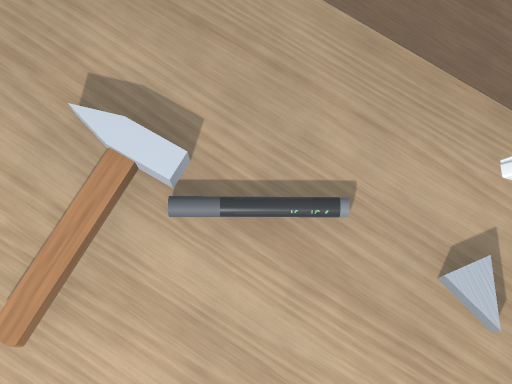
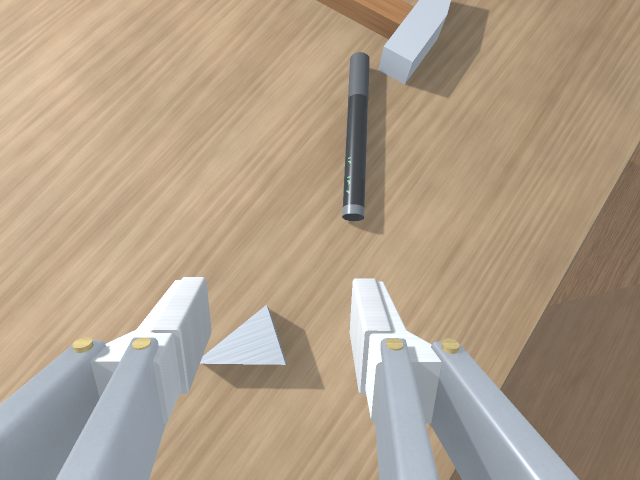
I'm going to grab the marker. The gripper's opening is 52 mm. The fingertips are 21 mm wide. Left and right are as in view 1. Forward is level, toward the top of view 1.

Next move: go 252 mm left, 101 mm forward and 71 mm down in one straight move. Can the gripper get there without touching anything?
Yes
